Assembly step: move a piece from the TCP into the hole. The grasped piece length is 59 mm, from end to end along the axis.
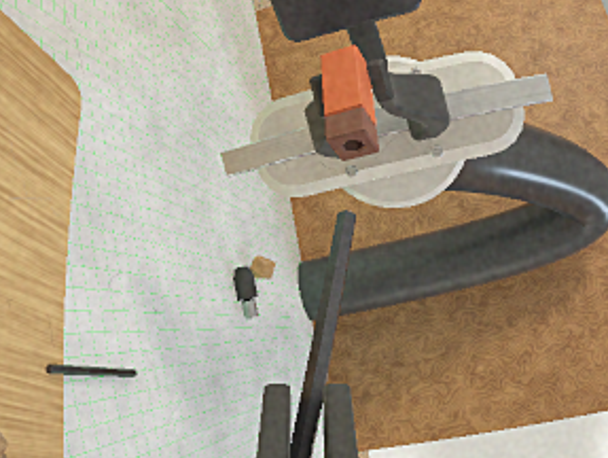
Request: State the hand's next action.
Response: Swing the piece's rear end 11 deg right and 13 deg away from the camera, pivoting on its leading end. Twist it 19 deg counterclockwise, as seen from its rear end. Move the piece 2.3 mm right and 0.7 mm towards the camera. Then push it straight in.
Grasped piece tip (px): x=346, y=215
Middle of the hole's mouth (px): x=353, y=147
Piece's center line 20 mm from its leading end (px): x=329, y=306
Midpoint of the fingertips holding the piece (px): x=307, y=401
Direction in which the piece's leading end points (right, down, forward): [0.20, -0.88, 0.43]
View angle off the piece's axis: 51 deg

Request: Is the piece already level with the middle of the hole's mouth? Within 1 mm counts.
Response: No
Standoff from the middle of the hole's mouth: 15.0 mm
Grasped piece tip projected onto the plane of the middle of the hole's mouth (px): x=342, y=149
